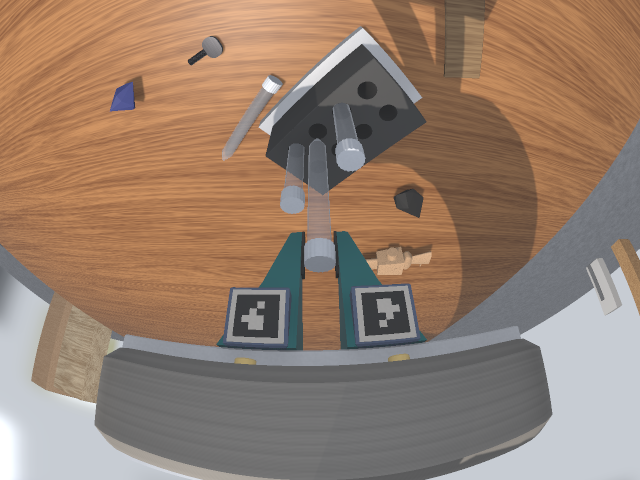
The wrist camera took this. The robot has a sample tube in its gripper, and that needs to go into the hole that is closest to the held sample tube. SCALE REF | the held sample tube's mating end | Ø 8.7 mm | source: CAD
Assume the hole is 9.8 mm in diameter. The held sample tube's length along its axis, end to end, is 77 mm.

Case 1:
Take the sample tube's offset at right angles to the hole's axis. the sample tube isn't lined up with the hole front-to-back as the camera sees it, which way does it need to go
forward, toward the camera
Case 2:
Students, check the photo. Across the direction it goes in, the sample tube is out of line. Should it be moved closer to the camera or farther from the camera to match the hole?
Closer
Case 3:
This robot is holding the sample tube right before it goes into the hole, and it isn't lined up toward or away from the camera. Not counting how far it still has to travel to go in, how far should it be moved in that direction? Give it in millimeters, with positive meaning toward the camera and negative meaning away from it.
+5 mm
